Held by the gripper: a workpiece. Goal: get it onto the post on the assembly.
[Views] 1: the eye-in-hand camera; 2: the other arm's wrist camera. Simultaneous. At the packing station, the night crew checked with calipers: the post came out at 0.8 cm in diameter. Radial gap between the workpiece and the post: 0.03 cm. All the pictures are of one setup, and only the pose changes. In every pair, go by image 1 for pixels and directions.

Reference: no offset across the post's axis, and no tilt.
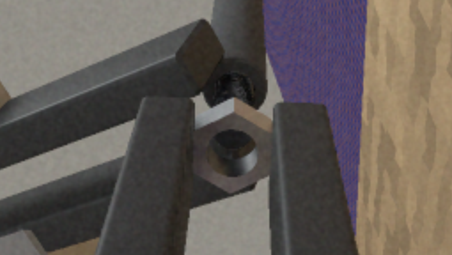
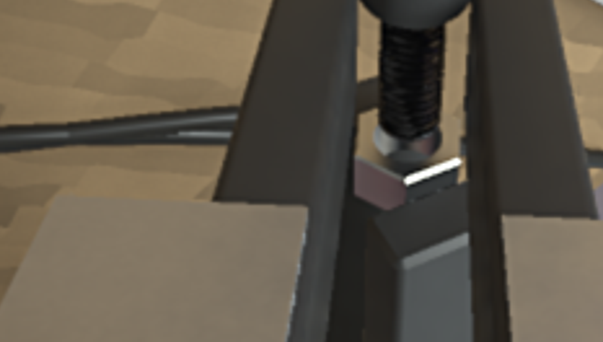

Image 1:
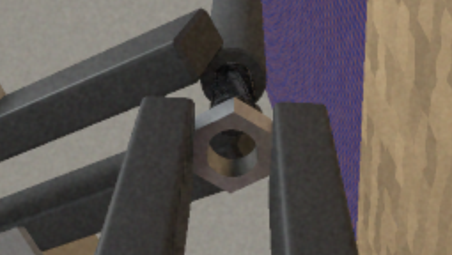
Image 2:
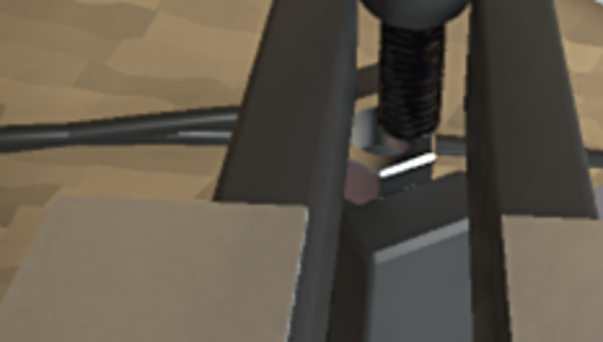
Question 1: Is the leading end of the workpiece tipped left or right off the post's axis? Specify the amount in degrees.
0 deg

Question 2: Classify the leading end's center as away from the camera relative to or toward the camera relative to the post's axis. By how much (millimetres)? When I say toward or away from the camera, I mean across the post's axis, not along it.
away, 3 mm

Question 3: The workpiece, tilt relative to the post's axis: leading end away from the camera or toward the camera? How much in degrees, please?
toward, 2 deg

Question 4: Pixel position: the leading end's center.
(232, 136)

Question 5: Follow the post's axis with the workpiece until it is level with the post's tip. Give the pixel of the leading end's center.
(232, 135)
